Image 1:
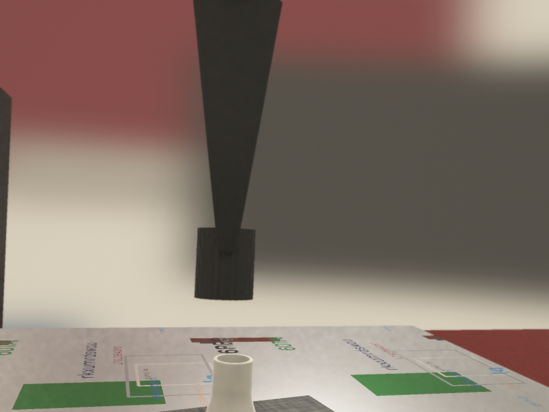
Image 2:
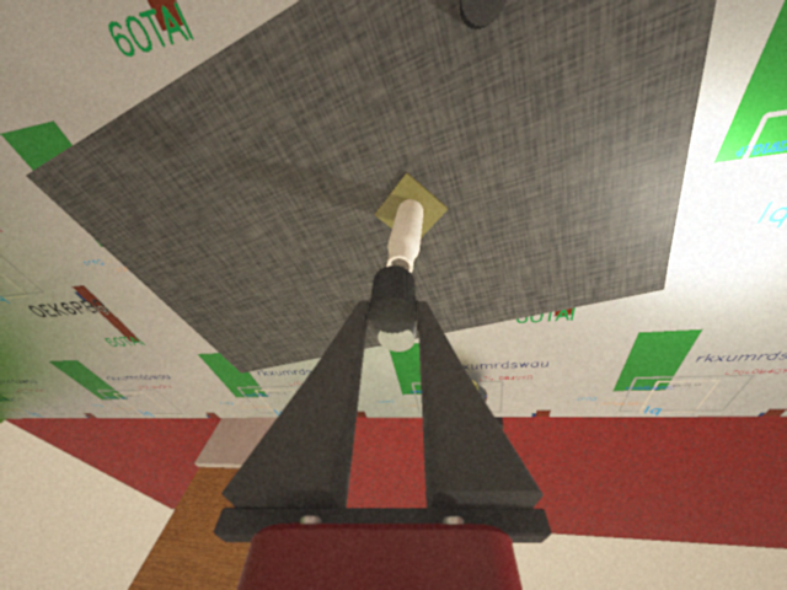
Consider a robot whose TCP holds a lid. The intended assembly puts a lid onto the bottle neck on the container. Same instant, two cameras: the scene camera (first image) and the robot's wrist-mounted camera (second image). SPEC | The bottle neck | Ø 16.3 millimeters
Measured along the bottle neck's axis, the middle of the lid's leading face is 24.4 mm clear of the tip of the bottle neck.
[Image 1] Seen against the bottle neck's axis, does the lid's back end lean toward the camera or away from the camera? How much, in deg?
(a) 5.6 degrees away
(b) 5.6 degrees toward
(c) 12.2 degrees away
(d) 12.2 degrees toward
a
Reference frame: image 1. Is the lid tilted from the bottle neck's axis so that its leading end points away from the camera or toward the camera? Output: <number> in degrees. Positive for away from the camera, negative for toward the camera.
-5.6
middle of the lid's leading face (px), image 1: [223, 298]
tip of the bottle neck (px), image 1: [233, 358]
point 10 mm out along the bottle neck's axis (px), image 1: [234, 334]
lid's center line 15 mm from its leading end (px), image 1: [225, 260]
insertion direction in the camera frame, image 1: [-0.05, 1.00, 0.02]
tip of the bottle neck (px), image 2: [399, 267]
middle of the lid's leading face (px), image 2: [394, 283]
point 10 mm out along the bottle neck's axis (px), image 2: [397, 276]
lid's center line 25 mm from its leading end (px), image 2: [392, 312]
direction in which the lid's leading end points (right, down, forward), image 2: [0.00, -0.64, 0.77]
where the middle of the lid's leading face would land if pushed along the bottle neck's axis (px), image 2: [398, 260]
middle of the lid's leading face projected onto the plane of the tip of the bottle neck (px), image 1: [220, 358]
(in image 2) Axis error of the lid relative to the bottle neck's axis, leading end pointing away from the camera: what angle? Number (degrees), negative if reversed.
1.1
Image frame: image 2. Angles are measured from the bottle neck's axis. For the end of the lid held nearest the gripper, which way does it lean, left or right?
right
